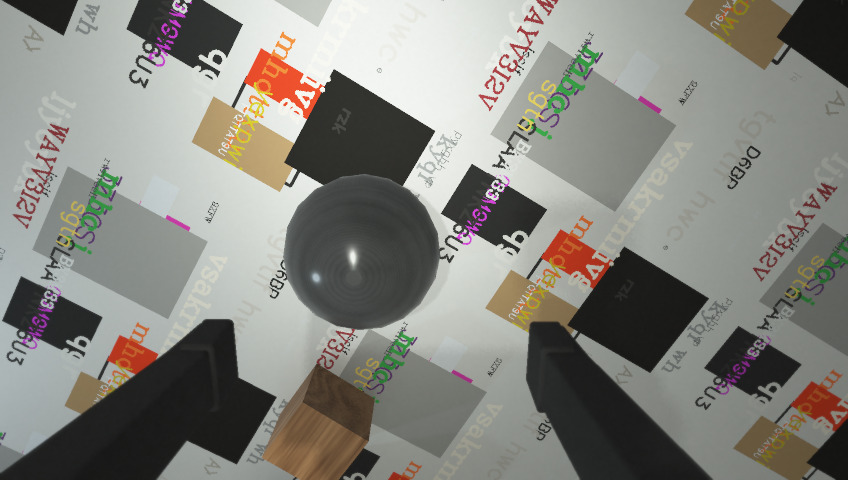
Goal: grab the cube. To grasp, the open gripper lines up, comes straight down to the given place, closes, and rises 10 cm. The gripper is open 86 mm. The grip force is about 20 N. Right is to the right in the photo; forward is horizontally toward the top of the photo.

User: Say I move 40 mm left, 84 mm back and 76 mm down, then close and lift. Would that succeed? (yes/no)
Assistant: yes
